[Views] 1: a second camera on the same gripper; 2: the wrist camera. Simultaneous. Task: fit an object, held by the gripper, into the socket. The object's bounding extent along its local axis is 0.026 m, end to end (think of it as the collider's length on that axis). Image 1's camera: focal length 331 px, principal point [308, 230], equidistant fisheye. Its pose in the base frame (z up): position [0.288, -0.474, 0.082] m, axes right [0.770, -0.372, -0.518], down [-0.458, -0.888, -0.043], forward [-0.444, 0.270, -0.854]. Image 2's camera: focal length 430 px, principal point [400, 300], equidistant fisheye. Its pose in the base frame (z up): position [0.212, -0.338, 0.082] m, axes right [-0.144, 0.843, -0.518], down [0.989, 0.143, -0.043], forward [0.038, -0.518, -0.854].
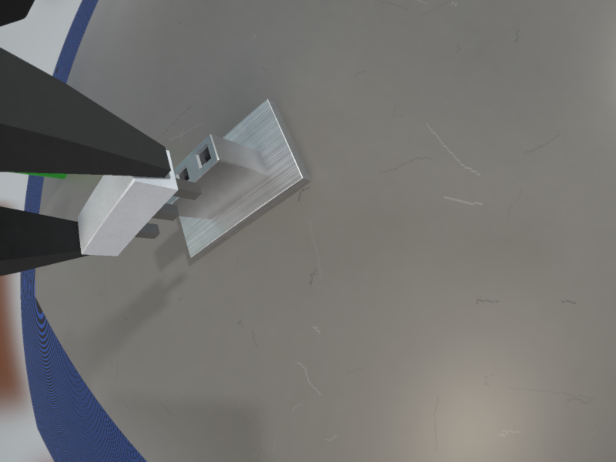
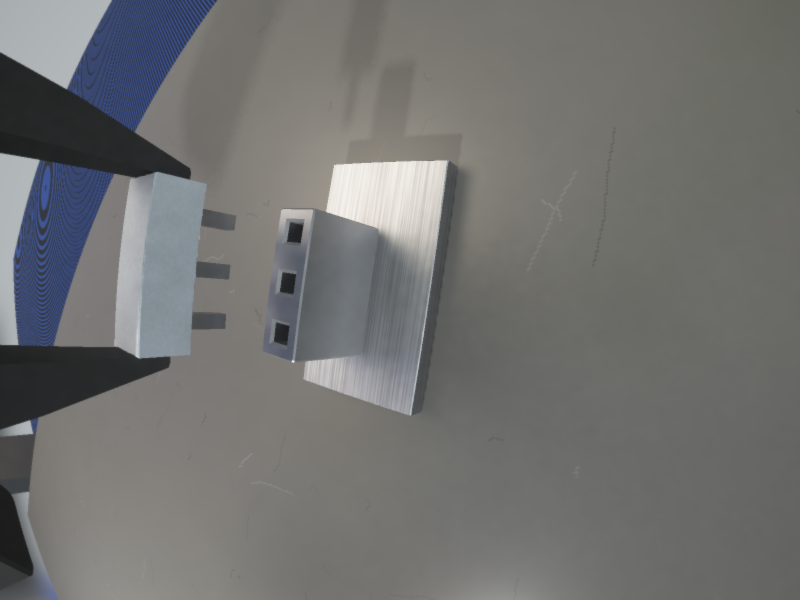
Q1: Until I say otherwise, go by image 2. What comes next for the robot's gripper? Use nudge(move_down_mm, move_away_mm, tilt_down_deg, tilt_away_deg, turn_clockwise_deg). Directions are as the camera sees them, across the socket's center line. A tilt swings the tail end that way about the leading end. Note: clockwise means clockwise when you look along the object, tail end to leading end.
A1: nudge(1.2, -15.0, -1, 2, 2)

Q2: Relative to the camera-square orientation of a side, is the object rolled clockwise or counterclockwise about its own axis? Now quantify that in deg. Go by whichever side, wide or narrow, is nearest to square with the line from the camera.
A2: 0°
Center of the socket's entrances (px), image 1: [182, 176]
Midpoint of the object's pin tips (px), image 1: [174, 213]
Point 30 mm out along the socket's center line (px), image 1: [105, 161]
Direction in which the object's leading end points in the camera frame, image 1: [0.52, 0.08, 0.85]
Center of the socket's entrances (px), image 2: [285, 283]
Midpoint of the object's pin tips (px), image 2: [225, 271]
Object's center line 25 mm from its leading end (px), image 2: [135, 263]
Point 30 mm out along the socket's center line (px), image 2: [171, 271]
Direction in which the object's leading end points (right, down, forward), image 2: [0.49, 0.02, 0.87]
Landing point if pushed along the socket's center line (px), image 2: [246, 274]
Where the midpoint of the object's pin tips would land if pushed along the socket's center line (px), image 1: [191, 214]
